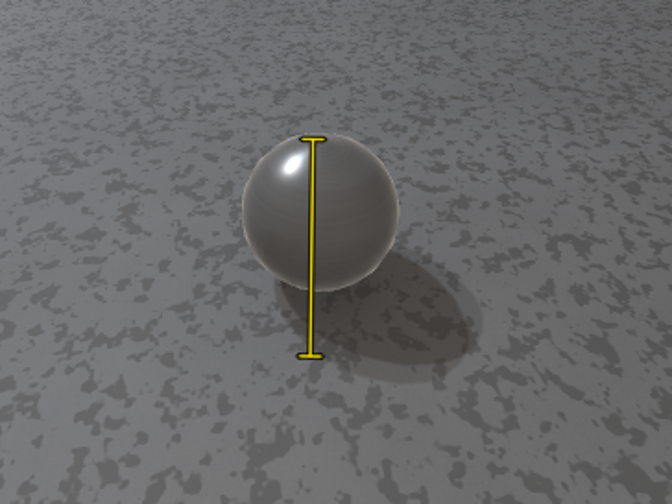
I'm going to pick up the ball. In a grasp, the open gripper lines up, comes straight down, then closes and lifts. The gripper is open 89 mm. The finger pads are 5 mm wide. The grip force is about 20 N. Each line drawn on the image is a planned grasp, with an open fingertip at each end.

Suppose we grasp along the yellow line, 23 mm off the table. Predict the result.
It's held firmly, and lifts cleanly.
